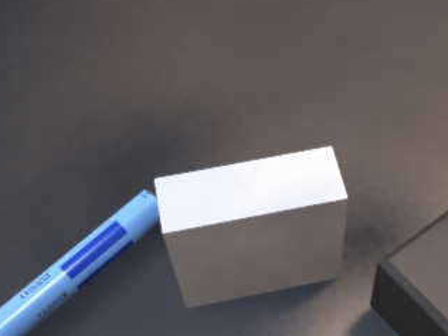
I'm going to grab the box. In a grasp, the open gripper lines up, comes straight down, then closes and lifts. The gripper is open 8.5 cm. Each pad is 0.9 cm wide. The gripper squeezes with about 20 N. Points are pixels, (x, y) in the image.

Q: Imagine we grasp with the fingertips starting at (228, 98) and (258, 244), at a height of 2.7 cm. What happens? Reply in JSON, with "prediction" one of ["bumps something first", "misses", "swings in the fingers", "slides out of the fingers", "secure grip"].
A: {"prediction": "bumps something first"}
